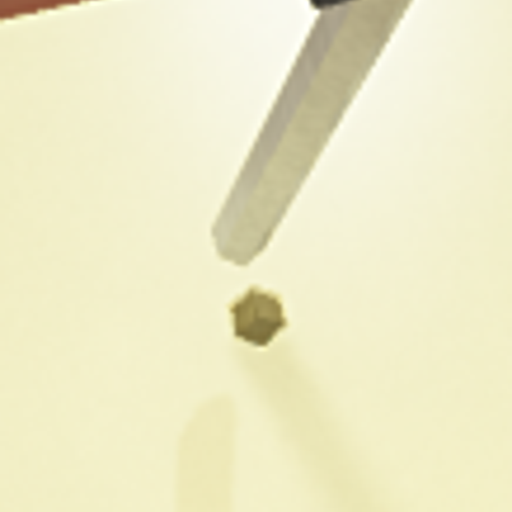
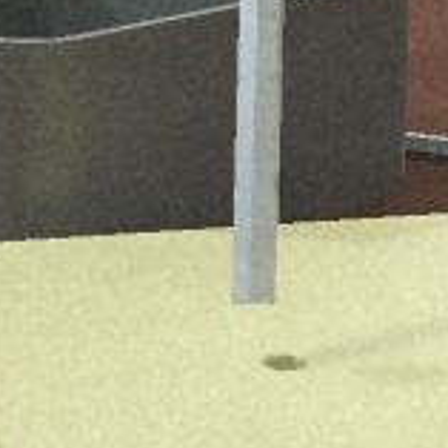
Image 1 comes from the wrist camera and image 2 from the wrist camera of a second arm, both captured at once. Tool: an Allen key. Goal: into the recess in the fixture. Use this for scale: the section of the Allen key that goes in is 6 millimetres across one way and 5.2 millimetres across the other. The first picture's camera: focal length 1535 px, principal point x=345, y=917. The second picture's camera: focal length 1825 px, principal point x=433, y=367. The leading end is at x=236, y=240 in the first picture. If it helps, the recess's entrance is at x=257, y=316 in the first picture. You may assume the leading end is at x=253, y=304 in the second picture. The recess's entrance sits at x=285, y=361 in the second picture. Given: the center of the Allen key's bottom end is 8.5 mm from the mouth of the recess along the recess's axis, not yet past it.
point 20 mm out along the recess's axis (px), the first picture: x=234, y=227
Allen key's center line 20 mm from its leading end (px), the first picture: x=286, y=150
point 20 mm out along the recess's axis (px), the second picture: x=286, y=217
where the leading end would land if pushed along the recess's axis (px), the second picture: x=253, y=365
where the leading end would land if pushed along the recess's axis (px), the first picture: x=246, y=278
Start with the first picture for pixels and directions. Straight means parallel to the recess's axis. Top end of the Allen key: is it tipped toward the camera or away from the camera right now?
toward
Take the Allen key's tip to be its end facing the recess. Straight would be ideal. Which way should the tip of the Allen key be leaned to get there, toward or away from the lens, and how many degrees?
Toward the lens, 8°
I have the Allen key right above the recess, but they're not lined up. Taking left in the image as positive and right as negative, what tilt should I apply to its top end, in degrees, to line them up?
19°
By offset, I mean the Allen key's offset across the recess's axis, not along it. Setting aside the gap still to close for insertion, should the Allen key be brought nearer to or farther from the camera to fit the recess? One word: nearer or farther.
nearer
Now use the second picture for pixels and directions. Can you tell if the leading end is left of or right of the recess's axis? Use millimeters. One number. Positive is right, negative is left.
-4
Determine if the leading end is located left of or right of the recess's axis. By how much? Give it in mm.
left, 4 mm
